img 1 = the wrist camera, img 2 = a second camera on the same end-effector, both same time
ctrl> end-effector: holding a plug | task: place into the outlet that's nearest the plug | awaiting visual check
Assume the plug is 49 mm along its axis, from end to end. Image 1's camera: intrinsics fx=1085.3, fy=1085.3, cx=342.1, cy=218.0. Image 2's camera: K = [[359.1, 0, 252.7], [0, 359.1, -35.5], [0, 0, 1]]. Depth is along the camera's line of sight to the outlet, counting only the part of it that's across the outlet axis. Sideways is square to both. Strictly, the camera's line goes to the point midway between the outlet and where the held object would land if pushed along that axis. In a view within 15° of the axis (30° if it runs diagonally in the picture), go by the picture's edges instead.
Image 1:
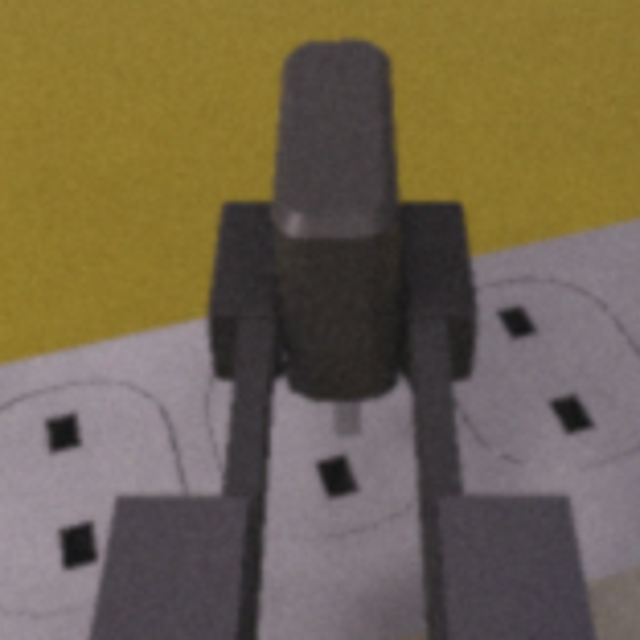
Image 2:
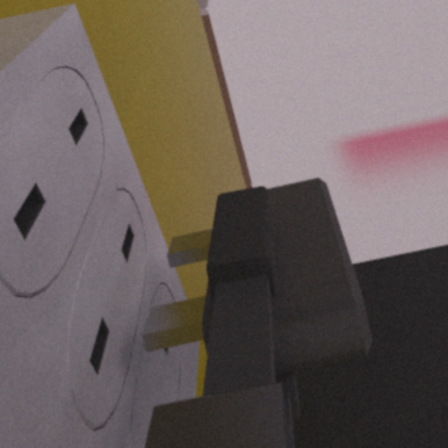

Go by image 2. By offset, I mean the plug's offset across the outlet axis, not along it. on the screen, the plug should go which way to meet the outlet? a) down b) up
b

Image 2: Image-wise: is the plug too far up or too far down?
Too far down

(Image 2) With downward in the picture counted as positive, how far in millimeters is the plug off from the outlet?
+1.5 mm

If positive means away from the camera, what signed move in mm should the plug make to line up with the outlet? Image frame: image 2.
-6.4 mm

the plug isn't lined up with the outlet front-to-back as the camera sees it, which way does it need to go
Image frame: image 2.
forward, toward the camera

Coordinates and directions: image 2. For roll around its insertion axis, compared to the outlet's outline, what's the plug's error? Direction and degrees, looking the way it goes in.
Clockwise 17°

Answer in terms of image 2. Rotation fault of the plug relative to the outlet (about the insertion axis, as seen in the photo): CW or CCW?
CW

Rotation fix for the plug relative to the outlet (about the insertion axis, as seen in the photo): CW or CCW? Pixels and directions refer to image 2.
CCW
